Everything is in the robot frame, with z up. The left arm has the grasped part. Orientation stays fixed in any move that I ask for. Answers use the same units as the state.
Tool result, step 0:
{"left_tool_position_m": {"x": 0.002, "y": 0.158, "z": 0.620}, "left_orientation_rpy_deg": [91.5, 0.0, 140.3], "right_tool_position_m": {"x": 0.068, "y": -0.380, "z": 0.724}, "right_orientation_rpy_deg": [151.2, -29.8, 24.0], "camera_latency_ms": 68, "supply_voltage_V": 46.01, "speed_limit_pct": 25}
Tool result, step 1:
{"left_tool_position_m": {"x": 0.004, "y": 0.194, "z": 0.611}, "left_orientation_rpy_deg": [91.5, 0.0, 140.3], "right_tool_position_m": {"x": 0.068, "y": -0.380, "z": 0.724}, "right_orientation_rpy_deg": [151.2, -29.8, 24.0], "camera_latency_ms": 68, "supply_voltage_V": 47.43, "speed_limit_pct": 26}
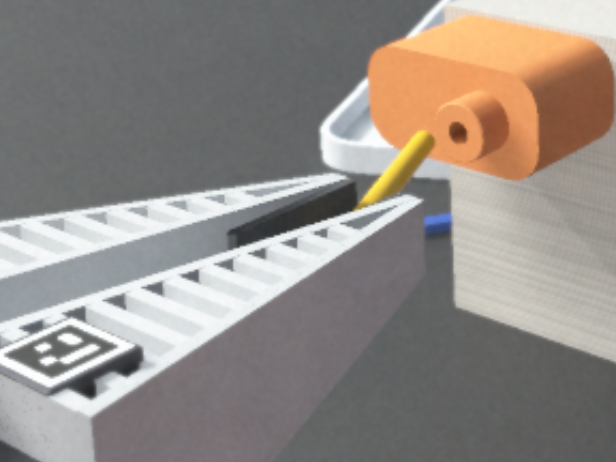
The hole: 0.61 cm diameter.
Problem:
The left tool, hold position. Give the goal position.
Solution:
{"x": 0.004, "y": 0.194, "z": 0.611}
